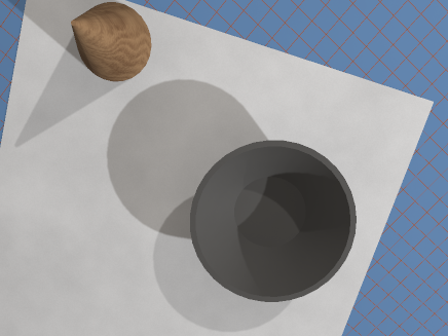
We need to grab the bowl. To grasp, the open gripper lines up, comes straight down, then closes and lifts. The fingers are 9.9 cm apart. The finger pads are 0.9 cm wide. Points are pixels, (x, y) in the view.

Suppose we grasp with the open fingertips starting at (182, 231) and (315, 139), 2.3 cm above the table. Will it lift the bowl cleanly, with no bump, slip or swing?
Yes.
